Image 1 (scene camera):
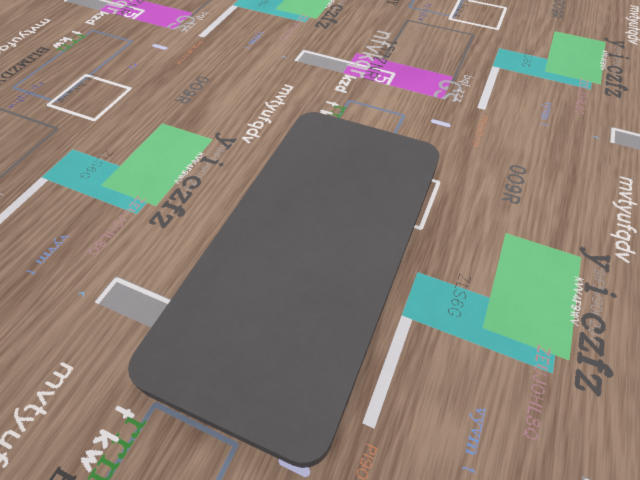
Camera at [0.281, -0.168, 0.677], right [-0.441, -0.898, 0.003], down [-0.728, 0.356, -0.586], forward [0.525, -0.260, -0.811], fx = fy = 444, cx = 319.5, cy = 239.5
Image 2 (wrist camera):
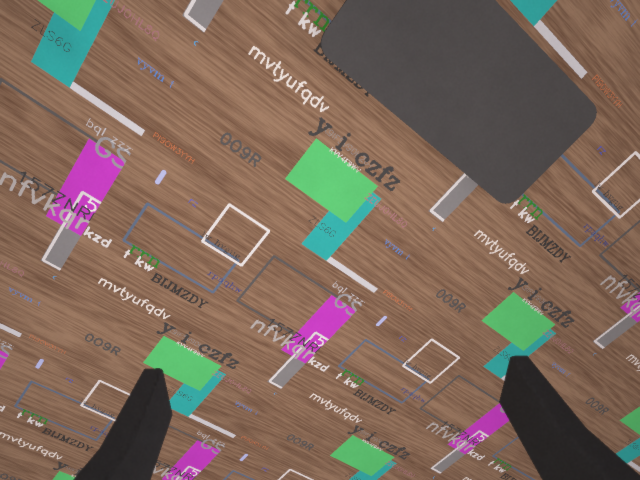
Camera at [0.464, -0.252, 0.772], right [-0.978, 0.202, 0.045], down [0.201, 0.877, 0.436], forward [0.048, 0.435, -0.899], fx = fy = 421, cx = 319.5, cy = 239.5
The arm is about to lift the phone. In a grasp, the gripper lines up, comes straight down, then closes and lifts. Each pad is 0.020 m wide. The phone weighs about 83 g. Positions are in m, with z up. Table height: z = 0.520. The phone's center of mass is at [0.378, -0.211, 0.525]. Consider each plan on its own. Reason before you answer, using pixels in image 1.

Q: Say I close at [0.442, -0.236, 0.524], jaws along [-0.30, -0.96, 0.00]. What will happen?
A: Open fingertips: [196, 149] and [402, 128]
Their height above the table: 0.004 m
Way in: clear.
The fingers overlap it by 0.006 m from their tips.
They meet a corner or a slope.
That's too steep for friction to hold.
Answer: It slips out as the fingers close.

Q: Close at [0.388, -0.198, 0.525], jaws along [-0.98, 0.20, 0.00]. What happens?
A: Open fingertips: [252, 156] and [302, 359]
Their height above the table: 0.005 m
Way in: a finger hits the phone at [275, 362].
Answer: A finger hits the phone on the way in.

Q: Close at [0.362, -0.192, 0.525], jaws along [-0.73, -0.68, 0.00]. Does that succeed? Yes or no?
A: Open fingertips: [167, 255] and [418, 342]
Their height above the table: 0.005 m
Way in: clear.
The fingers overlap it by 0.005 m from their tips.
Width at the pads: 0.074 m
Once gripped, the pads press on it head-on.
Weight: about 83 g
Center of mass: [310, 247], 0.025 m horizontally from the middle of where it's gripped
The pads can hold that.
Answer: Yes
